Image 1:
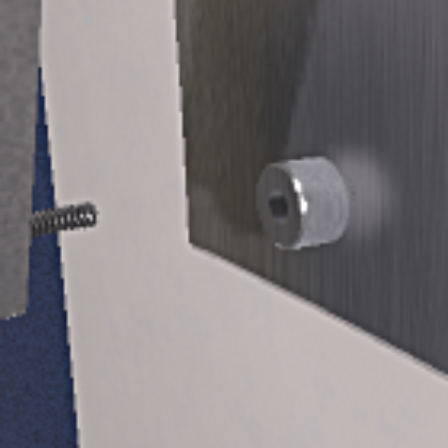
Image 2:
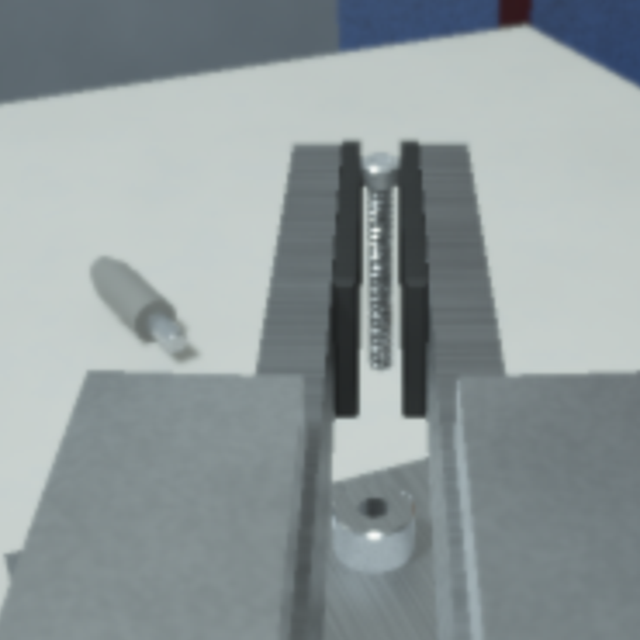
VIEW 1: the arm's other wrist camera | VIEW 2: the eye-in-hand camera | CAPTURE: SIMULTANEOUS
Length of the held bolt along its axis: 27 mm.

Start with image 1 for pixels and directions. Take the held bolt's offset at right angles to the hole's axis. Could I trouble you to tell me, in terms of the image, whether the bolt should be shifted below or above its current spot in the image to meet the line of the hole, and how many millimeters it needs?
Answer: Below, 2.8 mm
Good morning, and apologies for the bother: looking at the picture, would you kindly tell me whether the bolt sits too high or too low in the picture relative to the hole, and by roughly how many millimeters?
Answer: Too high, by 2.8 mm
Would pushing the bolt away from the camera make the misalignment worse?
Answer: No
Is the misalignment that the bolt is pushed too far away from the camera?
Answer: No
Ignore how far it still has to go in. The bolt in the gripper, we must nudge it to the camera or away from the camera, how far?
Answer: Away from the camera, 0.9 mm.
